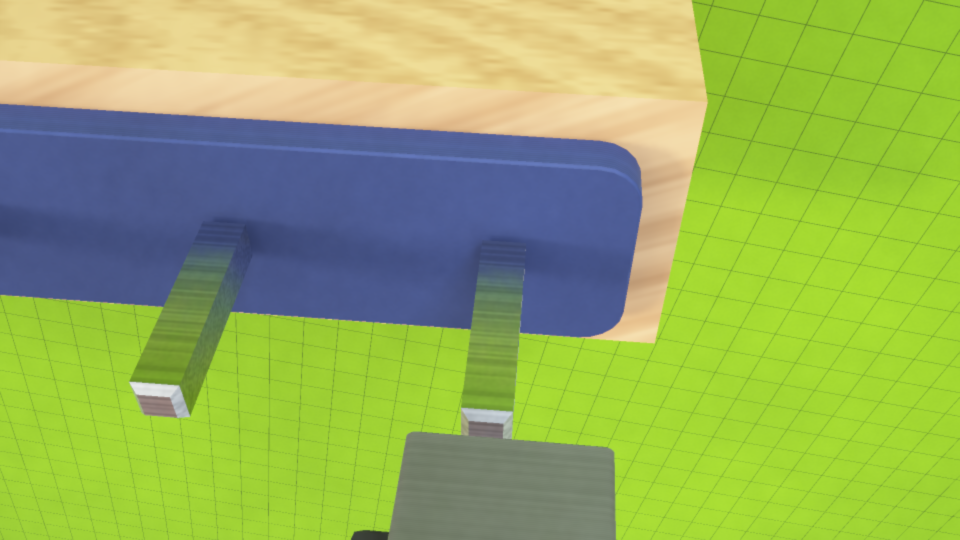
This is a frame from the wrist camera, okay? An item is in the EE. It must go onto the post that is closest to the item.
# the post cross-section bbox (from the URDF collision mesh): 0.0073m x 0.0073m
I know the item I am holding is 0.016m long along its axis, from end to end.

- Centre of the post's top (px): (485, 432)
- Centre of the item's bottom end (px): (506, 494)
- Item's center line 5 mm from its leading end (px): (504, 528)
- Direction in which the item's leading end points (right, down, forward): [0.09, -0.70, 0.71]
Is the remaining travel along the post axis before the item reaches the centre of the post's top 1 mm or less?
No
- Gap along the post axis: 0.0095 m
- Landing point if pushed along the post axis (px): (511, 435)
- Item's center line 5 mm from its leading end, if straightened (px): (504, 528)
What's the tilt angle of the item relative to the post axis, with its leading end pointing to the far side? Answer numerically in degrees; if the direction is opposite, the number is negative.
0
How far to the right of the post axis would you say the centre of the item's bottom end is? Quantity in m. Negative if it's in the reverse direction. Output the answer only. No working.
+0.0036
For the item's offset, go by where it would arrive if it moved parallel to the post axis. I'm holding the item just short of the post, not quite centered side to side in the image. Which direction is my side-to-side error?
Rightward.
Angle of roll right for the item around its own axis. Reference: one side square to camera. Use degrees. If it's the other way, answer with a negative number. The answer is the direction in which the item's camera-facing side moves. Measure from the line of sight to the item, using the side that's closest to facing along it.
-1
